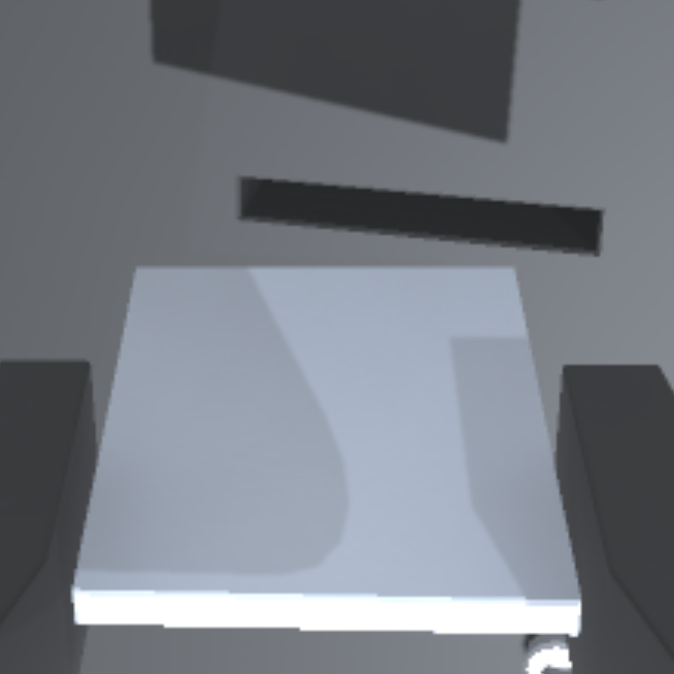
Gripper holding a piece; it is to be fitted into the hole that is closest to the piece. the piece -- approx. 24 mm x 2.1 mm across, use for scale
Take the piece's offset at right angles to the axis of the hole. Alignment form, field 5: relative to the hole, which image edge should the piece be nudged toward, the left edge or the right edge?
Right edge
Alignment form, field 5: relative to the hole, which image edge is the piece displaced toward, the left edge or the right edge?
Left edge
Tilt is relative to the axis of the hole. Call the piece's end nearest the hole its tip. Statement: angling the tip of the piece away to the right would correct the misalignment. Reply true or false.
true
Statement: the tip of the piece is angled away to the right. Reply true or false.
false
